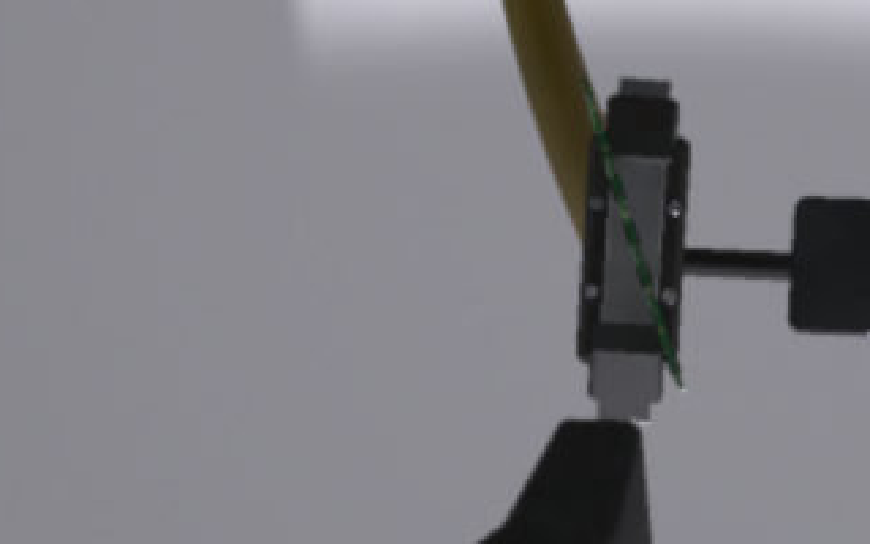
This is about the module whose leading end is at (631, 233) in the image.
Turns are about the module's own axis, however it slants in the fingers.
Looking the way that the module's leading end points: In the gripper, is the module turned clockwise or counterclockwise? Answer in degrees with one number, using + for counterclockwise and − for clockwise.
-21
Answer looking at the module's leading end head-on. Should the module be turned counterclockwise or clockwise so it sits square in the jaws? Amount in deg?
Clockwise, 21 deg
